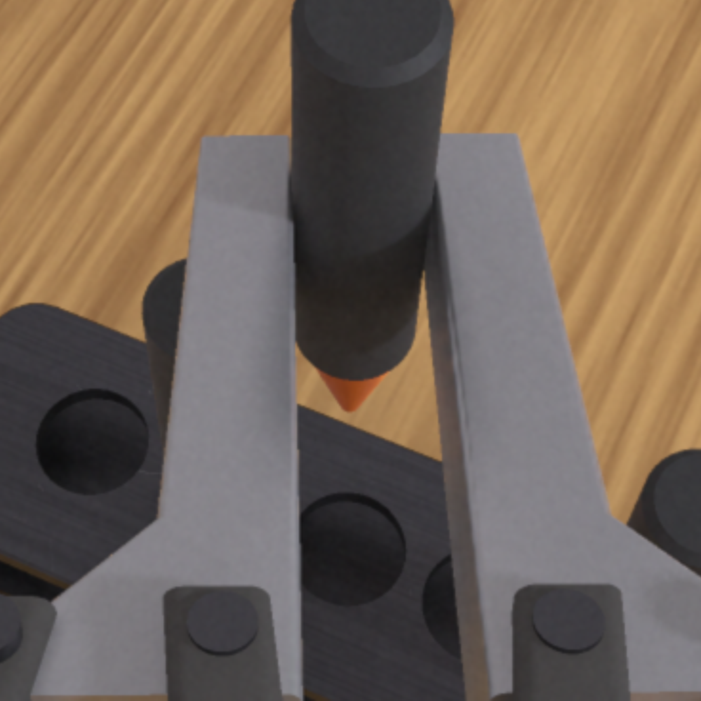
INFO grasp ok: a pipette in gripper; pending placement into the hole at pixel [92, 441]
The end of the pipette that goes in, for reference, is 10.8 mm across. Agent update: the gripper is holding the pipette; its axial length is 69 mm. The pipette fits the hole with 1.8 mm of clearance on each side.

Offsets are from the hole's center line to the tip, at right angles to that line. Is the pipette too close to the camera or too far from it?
Too close
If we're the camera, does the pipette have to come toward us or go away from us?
away from us
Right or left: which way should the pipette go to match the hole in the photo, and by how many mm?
Left, 29.6 mm
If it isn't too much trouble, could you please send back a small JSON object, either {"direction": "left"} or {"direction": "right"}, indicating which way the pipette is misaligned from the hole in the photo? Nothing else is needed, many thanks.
{"direction": "right"}
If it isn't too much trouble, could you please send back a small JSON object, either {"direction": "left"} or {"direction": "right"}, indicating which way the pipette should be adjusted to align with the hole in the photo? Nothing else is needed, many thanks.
{"direction": "left"}
